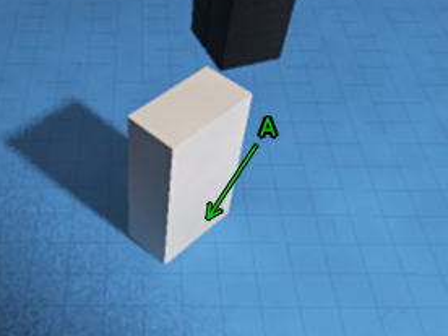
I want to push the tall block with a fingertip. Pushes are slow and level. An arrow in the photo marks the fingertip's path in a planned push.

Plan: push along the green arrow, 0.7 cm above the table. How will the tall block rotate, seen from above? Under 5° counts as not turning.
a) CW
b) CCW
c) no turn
a
